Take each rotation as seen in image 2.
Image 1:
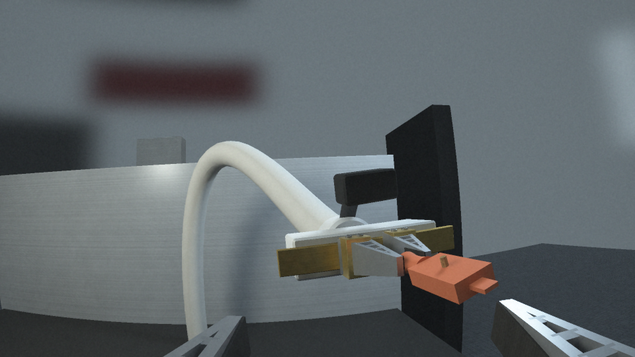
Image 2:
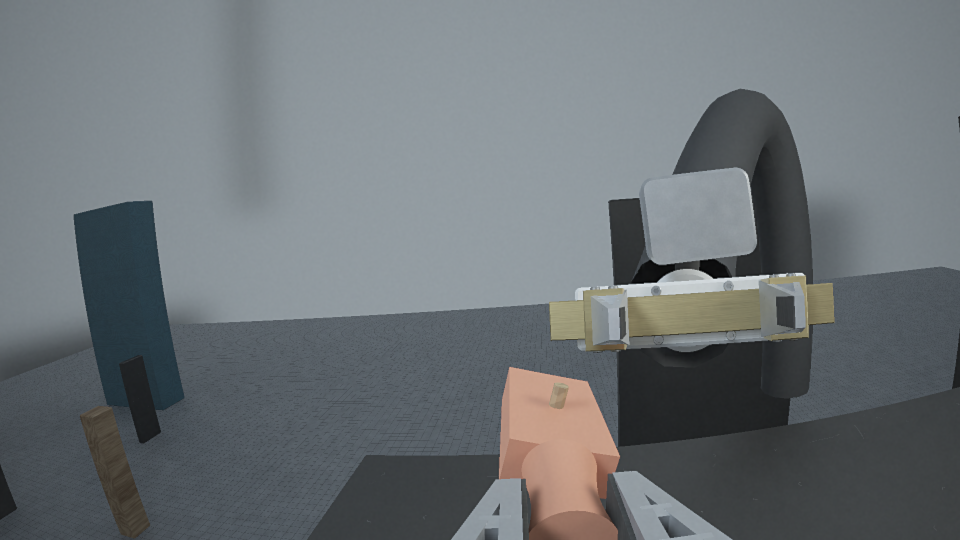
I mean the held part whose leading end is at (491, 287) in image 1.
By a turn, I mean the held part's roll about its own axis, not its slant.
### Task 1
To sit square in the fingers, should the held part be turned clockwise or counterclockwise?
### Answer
counterclockwise
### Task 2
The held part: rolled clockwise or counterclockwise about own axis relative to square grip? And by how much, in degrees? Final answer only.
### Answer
clockwise, 14°
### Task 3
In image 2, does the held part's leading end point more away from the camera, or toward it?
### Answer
away
